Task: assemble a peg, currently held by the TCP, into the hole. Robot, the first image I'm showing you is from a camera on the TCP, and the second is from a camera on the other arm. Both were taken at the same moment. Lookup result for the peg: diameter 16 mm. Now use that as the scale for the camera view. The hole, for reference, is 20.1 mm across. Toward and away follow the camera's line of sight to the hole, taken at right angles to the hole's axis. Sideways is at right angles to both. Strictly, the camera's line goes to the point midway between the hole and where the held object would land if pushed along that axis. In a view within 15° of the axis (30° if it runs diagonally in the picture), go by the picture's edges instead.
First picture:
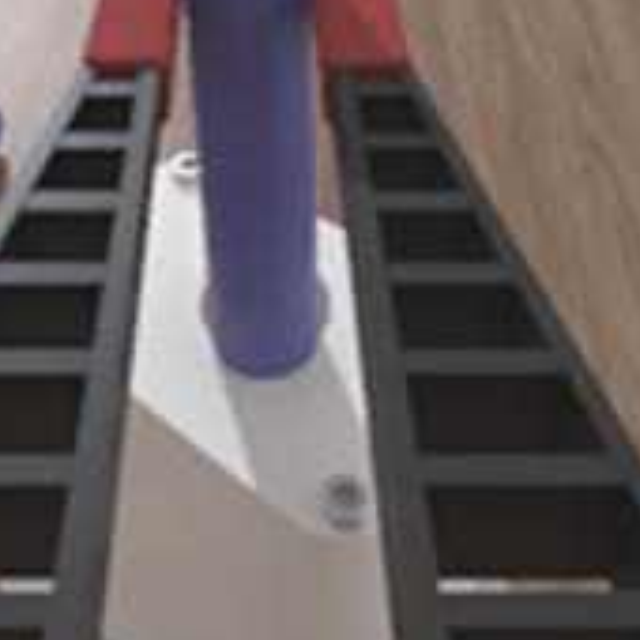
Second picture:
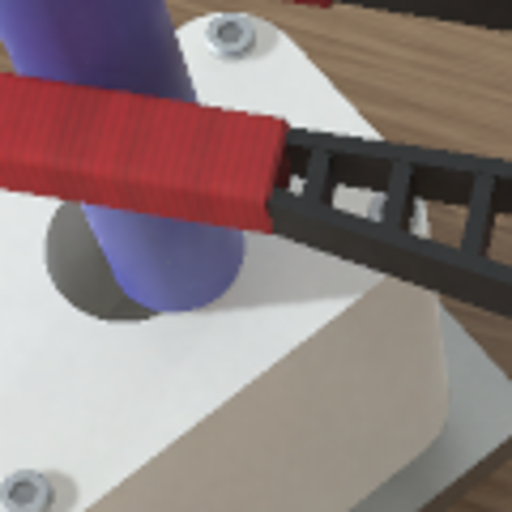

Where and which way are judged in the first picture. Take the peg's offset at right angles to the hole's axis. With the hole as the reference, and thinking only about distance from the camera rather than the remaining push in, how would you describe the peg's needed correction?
Further from the camera

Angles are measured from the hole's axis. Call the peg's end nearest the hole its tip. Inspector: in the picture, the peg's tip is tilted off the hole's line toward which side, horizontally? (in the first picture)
Right
